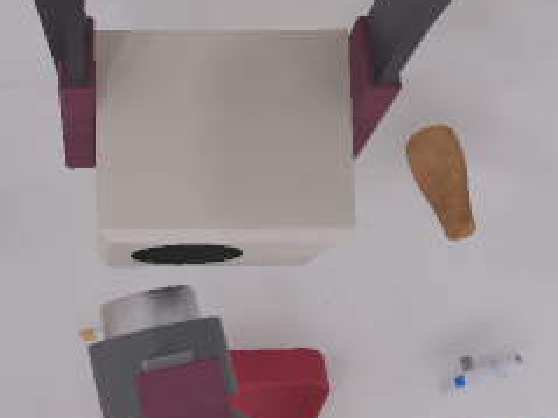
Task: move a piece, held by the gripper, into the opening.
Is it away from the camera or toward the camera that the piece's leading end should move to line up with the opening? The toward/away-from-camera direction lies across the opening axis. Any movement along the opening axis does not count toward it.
toward
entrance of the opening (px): [186, 255]
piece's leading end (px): [145, 296]
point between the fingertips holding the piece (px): [160, 370]
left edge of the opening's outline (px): [130, 256]
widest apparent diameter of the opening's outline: 113 px
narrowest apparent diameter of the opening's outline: 20 px
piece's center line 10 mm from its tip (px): [155, 338]
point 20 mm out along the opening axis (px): [188, 348]
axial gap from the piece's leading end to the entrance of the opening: 7.0 mm
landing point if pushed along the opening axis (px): [145, 267]
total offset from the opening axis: 17.5 mm
